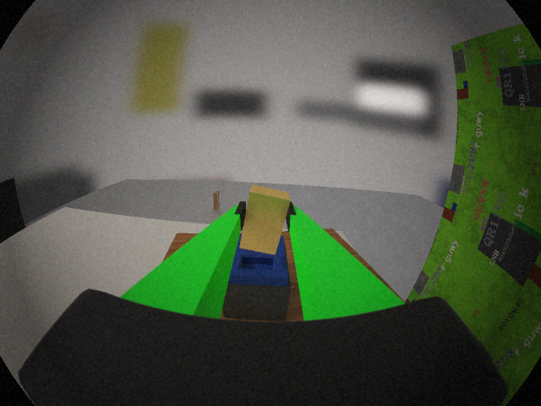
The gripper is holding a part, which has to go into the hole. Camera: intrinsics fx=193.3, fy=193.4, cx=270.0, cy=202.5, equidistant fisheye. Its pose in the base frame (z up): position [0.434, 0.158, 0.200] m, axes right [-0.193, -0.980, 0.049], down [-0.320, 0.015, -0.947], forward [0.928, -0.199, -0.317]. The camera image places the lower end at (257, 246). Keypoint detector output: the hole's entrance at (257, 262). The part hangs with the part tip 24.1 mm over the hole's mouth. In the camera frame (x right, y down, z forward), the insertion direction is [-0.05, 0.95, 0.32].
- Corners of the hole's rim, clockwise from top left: (242, 255), (273, 256), (274, 269), (240, 267)
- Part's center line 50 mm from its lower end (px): (270, 193)
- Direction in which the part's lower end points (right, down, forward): [-0.22, 0.92, 0.33]
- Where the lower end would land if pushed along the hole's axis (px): (257, 267)
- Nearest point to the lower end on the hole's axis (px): (258, 241)
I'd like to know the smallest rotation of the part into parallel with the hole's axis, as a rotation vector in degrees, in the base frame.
[-9, 3, 0]
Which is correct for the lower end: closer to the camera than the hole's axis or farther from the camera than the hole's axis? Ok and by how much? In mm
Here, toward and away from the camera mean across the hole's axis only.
Closer, 9 mm
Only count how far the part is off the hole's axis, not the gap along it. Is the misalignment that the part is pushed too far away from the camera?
No
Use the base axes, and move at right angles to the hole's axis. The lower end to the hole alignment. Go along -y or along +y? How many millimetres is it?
-y, 1 mm
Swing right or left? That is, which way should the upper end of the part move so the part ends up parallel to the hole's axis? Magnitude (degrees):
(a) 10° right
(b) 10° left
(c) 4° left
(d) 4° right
b
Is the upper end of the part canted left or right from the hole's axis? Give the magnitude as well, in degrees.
Right, 10°
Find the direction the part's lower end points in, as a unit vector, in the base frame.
[0.05, 0.16, -0.99]
